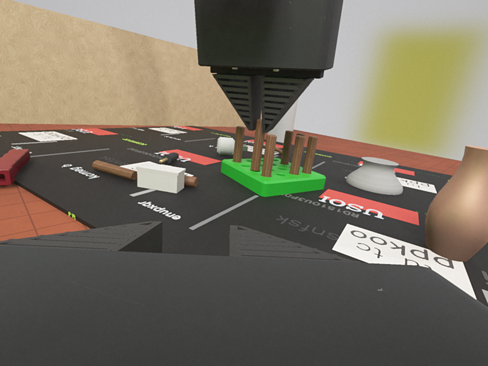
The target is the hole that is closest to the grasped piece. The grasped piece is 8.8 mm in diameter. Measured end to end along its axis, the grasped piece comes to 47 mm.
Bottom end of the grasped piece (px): [254, 170]
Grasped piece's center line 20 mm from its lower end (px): [257, 149]
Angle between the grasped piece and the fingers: 10°
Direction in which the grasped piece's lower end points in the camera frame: [-0.12, 0.94, 0.33]
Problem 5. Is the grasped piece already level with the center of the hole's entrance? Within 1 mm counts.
Yes
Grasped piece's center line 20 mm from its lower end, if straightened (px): [257, 149]
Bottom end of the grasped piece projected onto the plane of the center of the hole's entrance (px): [254, 170]
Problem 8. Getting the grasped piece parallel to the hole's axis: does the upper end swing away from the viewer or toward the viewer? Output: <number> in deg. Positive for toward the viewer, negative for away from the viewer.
-1
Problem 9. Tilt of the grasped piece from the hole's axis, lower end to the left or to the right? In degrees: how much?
1° left
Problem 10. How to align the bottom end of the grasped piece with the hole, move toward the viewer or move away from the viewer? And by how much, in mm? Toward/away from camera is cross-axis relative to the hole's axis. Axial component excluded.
Can't tell exactly from this view: somewhere between 7.0 mm toward and 9.0 mm away. A closer look or another angle would help.
